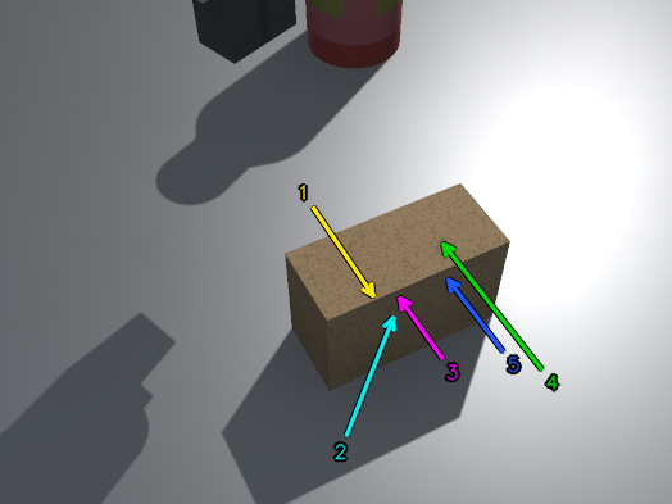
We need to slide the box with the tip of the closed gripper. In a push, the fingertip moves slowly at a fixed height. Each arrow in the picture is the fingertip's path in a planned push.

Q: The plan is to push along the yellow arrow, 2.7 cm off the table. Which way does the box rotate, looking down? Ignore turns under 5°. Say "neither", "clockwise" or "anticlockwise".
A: anticlockwise
